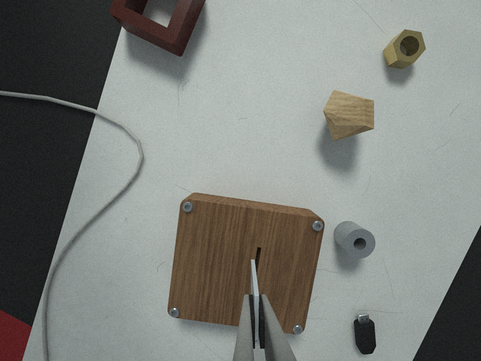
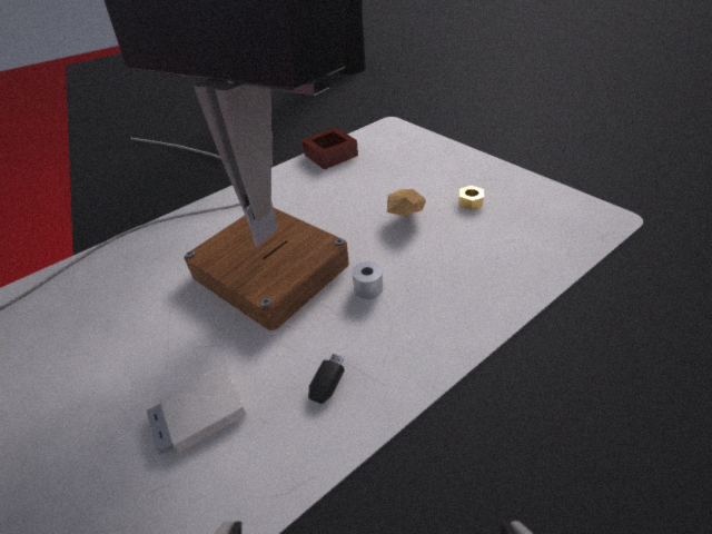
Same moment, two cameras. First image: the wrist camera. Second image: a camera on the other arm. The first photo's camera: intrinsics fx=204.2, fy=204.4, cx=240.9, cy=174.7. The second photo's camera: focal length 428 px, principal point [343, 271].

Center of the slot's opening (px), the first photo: [256, 264]
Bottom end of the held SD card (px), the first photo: [252, 278]
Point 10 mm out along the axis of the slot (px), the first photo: [257, 273]
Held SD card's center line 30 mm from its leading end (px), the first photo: [256, 316]
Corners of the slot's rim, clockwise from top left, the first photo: [257, 247], [261, 247], [255, 282], [251, 281]
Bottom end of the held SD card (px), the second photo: [267, 237]
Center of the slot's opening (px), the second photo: [275, 249]
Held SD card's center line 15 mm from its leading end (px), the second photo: [262, 220]
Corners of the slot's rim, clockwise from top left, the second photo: [262, 258], [286, 240], [288, 241], [264, 259]
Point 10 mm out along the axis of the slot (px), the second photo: [272, 239]
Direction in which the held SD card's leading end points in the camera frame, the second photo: [0.09, 0.73, 0.68]
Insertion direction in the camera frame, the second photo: [0.09, 0.73, 0.68]
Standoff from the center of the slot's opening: 12.0 mm
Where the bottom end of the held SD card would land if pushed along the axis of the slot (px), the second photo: [270, 250]
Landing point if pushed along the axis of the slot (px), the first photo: [251, 267]
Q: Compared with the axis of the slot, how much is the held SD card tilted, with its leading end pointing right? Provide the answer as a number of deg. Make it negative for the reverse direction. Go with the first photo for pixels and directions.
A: 0.0
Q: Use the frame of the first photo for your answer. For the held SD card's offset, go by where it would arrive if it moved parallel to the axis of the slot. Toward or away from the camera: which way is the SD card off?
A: Away from the camera
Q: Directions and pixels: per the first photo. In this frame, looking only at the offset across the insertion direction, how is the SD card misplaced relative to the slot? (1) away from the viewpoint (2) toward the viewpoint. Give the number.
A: 1
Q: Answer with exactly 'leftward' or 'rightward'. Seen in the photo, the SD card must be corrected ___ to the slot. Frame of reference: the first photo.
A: rightward
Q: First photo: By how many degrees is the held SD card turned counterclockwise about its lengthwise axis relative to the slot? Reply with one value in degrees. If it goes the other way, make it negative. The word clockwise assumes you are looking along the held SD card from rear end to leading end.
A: 8.5
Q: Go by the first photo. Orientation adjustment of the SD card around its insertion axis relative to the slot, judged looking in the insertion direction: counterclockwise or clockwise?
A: clockwise
